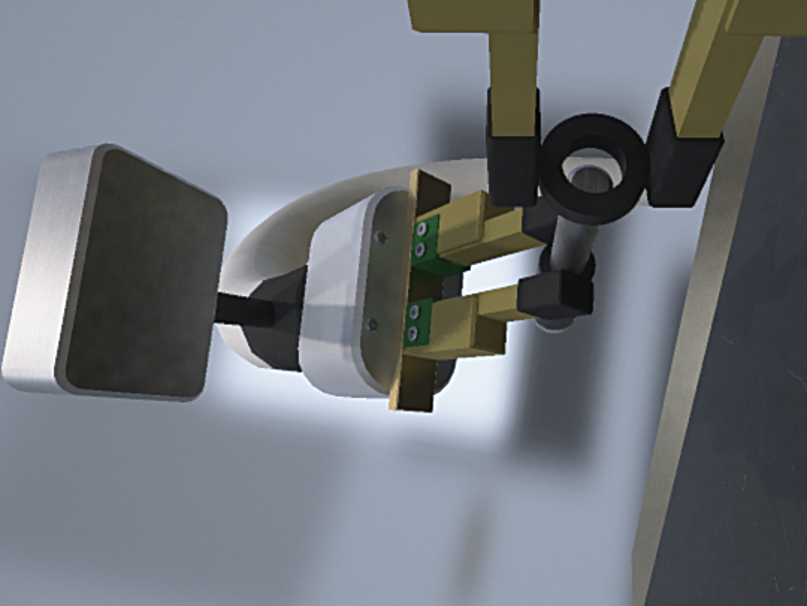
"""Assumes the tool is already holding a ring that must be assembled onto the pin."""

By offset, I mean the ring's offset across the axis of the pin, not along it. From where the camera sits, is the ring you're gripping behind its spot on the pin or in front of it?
Behind
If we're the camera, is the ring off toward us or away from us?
away from us
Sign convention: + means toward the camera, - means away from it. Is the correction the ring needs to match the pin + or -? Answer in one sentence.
The correction is +.
